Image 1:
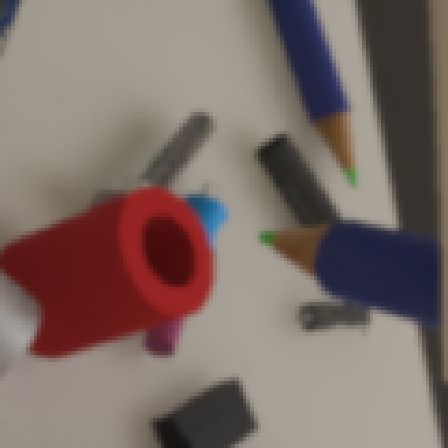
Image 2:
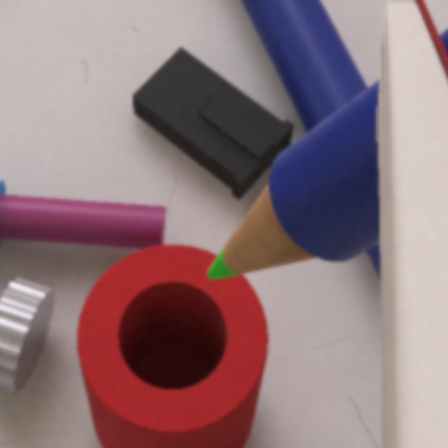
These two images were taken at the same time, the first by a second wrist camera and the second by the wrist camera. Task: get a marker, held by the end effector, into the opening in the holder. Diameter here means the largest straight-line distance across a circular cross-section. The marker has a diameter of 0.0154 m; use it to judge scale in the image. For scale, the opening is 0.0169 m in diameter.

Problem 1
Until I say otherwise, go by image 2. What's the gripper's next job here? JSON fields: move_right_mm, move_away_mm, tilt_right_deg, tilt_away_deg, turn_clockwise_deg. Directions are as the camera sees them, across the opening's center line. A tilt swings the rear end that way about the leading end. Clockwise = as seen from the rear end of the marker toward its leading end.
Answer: {"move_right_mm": -5.5, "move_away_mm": -0.2, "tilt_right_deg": -30, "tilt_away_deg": -4, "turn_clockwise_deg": 0}
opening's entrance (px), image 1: (169, 250)
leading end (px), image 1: (260, 236)
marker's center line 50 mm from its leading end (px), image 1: (439, 284)
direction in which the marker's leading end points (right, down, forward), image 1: [-0.74, -0.18, 0.65]
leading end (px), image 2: (212, 273)
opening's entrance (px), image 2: (172, 334)
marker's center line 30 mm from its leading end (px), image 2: (342, 187)
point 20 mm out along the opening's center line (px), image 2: (172, 289)
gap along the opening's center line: 0.0263 m
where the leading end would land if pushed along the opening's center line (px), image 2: (207, 334)
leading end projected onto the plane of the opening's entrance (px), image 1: (164, 270)
